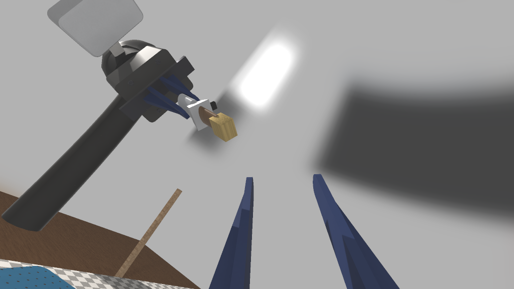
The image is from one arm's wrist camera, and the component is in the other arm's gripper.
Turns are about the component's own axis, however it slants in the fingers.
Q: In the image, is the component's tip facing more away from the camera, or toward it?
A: Toward

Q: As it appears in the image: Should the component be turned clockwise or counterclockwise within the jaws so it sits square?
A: Counterclockwise

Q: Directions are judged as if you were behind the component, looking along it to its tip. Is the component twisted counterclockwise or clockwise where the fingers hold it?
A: Counterclockwise

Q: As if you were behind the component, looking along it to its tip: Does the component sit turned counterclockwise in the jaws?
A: Yes

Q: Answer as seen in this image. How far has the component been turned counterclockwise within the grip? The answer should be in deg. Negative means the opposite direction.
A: -18
